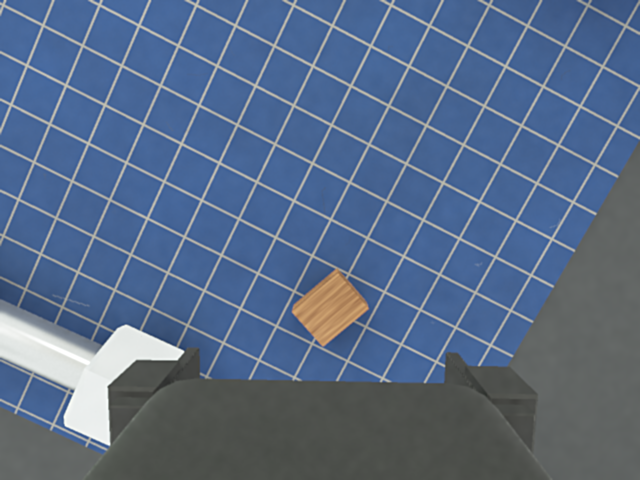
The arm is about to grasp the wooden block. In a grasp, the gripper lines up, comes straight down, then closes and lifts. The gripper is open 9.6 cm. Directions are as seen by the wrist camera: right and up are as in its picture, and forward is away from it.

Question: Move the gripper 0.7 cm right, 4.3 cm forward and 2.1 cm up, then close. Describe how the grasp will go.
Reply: The fingers miss it, and close on air.
